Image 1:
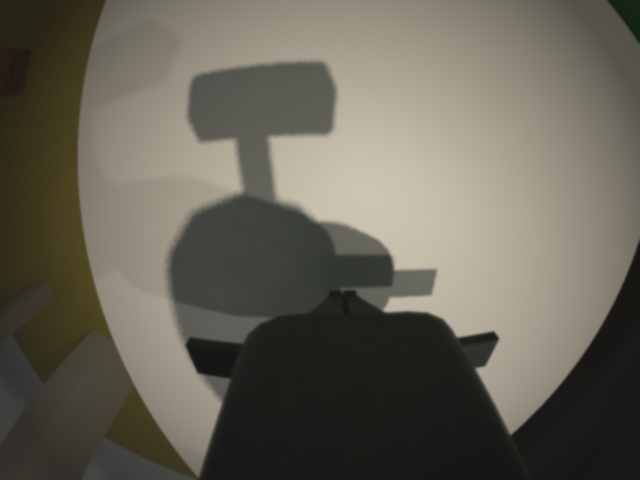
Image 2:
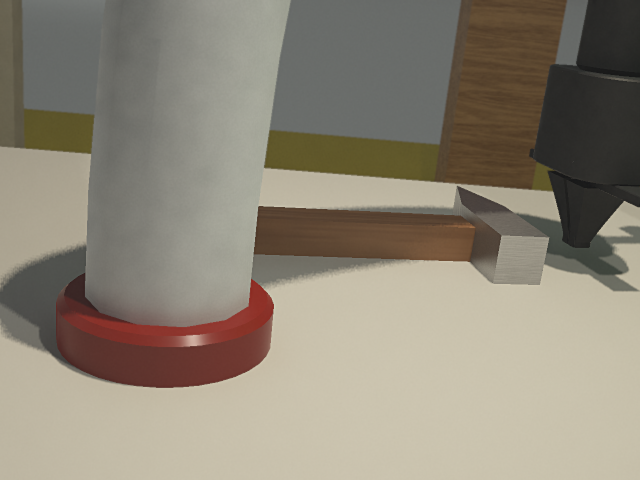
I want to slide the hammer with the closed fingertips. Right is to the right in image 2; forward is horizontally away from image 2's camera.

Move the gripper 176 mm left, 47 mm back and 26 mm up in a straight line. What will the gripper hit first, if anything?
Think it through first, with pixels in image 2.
Path of the gripper's tip: [575, 244] to [302, 196]
Height above the table: 10 mm to 36 mm
After 37 mm, a finger hits the hammer at [508, 209].
Answer: The hammer
